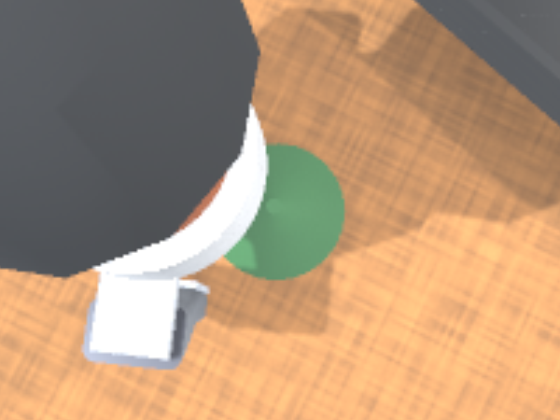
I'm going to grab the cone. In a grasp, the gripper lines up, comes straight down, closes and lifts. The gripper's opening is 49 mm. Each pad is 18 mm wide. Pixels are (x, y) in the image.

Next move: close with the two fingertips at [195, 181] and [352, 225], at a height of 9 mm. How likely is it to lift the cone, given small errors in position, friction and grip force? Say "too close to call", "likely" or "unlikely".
unlikely
